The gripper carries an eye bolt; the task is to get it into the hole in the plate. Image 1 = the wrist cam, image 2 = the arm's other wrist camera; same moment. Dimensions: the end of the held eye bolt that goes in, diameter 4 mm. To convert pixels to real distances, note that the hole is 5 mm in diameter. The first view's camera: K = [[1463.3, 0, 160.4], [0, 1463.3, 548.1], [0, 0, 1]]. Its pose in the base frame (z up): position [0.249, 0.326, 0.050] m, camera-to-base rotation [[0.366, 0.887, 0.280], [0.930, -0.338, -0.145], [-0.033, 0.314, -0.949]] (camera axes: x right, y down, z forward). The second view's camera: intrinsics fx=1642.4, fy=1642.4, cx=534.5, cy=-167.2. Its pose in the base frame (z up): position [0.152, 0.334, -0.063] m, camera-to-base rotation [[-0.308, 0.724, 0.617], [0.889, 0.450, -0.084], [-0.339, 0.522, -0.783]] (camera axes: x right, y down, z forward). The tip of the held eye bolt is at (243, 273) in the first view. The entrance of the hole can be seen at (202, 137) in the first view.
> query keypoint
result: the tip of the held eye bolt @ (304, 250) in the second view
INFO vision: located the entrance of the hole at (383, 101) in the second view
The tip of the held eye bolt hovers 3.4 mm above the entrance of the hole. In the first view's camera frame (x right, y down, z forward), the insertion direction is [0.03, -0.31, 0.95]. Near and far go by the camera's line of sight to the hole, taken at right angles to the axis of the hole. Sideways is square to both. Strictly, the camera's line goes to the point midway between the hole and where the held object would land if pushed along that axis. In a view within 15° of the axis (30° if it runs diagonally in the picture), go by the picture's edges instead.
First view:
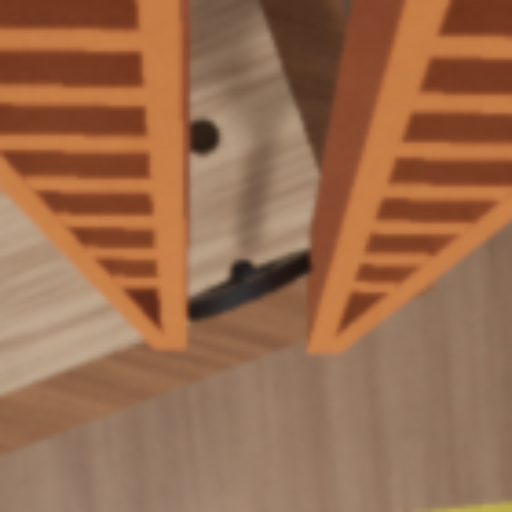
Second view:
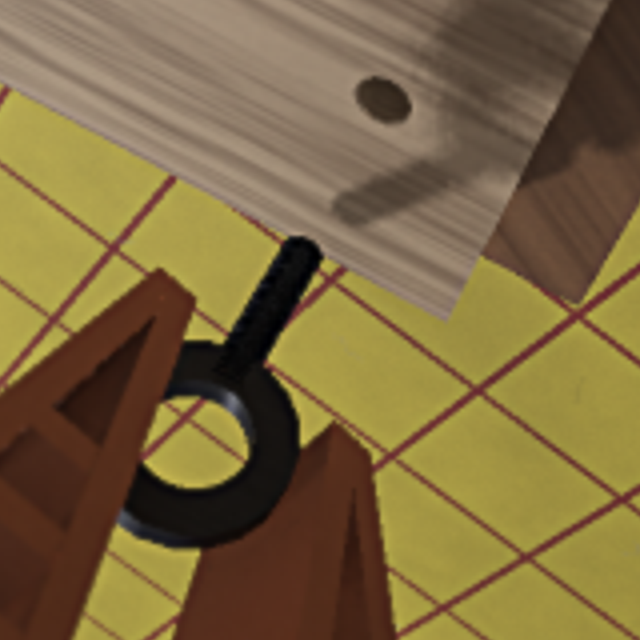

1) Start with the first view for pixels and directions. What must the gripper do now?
Swing the eye bolt's tail end 3.4 deg down in the image, pivoting on its tip. Move the eye bolt 5.7 mm left and 17.7 mm up in the image. Then slide it straight in.
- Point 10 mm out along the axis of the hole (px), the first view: (201, 140)
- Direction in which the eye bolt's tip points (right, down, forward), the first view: [0.03, -0.26, 0.97]
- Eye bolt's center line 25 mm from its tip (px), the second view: (169, 478)
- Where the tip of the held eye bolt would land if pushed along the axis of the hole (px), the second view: (321, 223)
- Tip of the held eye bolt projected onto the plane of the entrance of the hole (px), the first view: (242, 269)
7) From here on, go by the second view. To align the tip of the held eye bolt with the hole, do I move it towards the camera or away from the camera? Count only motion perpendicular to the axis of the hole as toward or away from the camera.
Towards
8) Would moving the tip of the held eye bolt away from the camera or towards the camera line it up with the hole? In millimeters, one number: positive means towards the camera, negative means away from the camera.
+18.6
